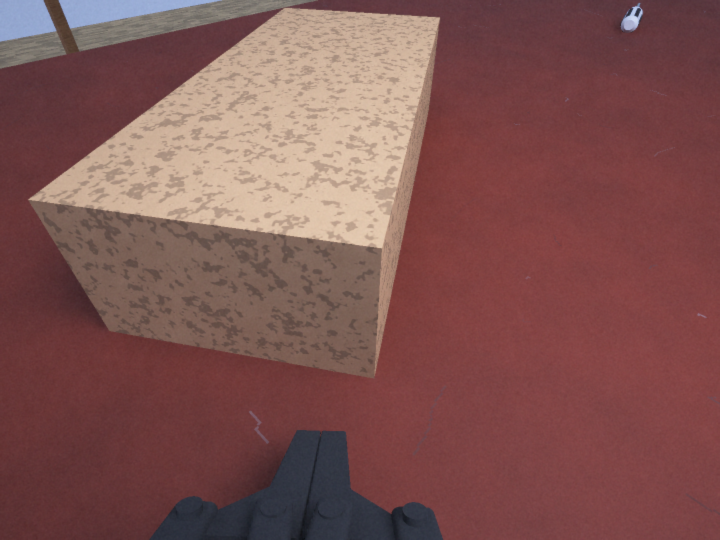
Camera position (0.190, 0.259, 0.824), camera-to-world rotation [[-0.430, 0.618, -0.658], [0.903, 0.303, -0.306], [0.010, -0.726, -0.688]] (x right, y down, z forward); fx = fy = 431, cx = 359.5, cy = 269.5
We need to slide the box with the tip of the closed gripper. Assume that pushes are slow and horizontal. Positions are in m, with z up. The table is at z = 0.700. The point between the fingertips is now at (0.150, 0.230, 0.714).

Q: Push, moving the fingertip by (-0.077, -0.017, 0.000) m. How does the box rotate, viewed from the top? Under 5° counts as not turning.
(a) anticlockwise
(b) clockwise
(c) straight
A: a
